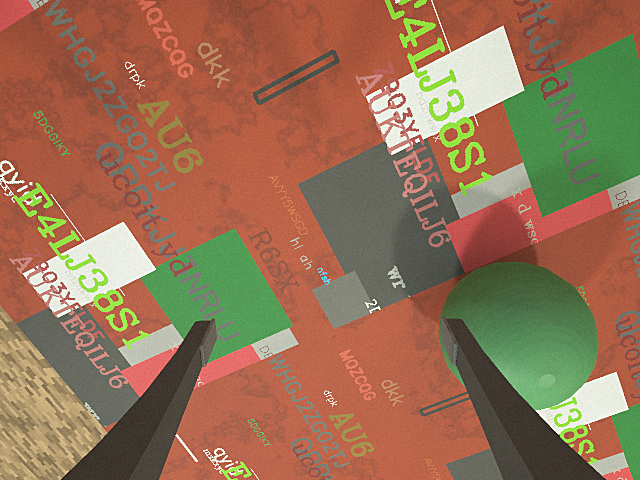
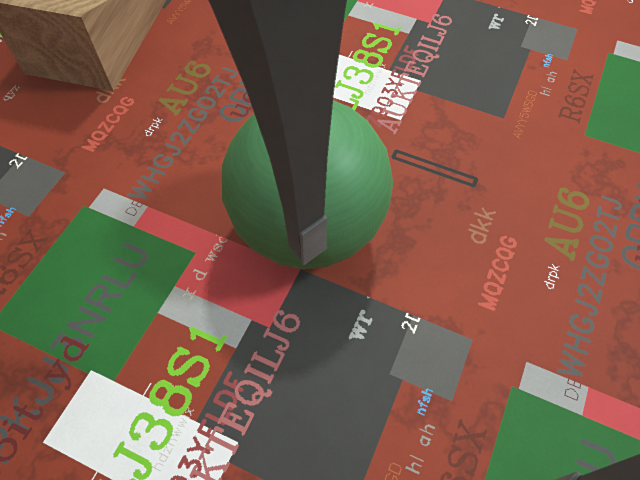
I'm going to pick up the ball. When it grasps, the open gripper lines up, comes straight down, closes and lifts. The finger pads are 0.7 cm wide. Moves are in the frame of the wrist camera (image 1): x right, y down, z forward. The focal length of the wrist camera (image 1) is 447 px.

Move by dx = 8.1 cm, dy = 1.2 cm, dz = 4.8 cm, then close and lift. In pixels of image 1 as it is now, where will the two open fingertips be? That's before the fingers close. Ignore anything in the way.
(436, 333) and (604, 332)

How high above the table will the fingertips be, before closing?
3.5 cm

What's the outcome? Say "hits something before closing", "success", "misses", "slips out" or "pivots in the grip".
success
